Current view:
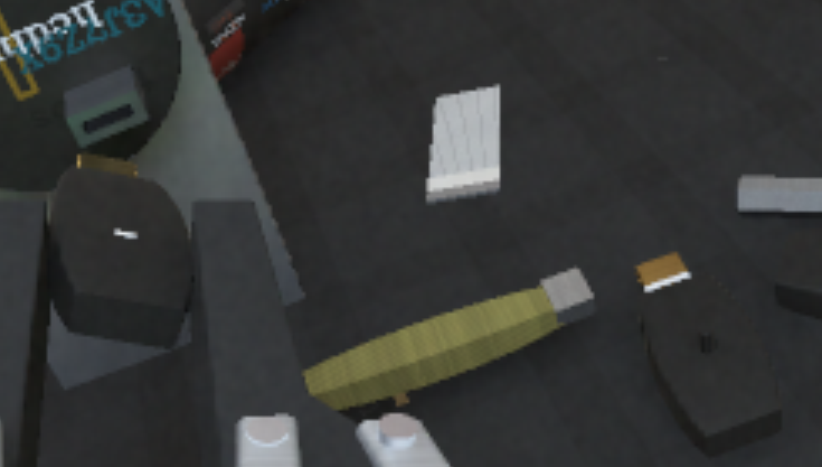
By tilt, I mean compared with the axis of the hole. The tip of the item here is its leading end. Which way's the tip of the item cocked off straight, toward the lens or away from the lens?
Away
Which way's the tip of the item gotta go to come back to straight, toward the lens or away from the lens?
Toward
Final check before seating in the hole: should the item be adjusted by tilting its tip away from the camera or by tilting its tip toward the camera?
It should be adjusted by tilting its tip 5.1° toward the camera.
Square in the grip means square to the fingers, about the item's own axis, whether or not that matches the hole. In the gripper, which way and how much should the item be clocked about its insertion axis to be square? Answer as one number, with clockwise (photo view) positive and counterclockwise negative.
-13.4°
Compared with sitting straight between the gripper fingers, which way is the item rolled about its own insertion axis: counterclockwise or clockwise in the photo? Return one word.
clockwise
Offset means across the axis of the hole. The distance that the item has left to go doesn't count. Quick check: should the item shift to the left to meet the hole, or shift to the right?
It should shift to the right.
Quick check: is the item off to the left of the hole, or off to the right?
It's off to the left.
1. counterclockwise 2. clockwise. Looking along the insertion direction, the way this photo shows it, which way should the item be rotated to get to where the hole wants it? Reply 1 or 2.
1
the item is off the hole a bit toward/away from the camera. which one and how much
toward, 3.5 mm
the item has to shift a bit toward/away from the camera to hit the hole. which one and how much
away, 3.5 mm
